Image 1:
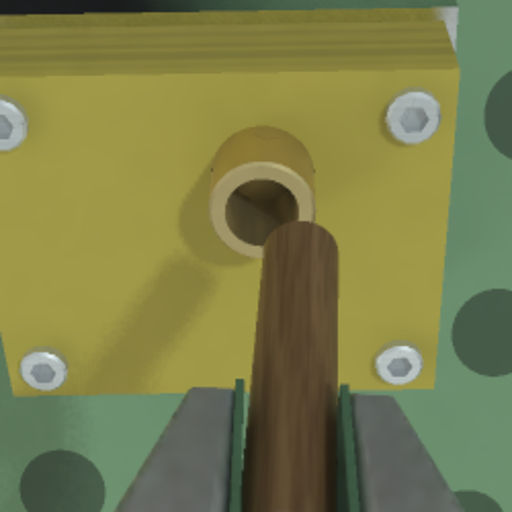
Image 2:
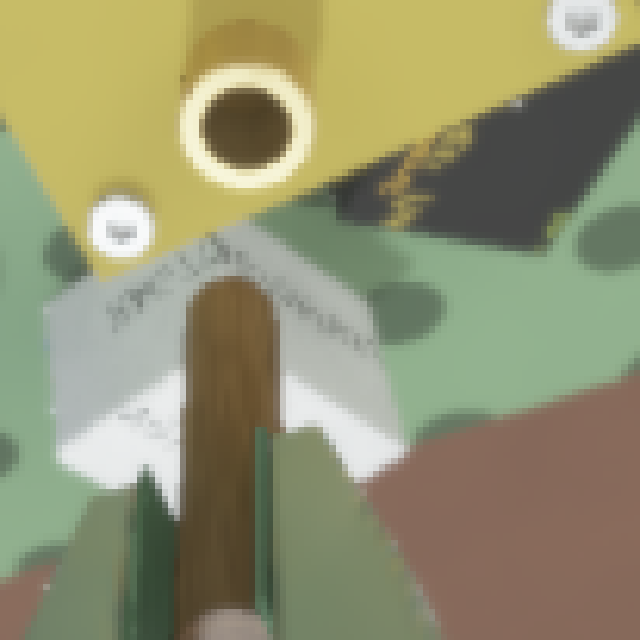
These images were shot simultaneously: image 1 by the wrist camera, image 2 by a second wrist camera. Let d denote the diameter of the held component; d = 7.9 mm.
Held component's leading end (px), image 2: (231, 319)
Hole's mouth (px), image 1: (262, 213)
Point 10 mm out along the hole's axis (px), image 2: (245, 179)
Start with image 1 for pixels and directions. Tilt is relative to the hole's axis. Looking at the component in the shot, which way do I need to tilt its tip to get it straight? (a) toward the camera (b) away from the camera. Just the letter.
b
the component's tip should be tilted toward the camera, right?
no
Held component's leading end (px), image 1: (300, 253)
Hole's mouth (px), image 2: (246, 128)
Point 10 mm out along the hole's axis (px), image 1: (261, 254)
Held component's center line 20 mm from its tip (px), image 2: (232, 455)
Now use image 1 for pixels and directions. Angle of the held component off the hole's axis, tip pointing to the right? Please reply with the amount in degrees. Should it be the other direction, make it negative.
3
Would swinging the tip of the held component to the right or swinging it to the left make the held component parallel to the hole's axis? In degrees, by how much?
Left, 3°
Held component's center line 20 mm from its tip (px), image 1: (294, 370)
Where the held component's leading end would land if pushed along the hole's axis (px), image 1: (297, 166)
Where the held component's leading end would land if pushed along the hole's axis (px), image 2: (235, 198)
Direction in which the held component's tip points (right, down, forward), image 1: [0.04, -0.66, 0.75]
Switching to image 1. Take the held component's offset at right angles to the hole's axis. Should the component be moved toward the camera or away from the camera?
away from the camera
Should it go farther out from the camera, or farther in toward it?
Farther out from the camera, 6.1 mm.
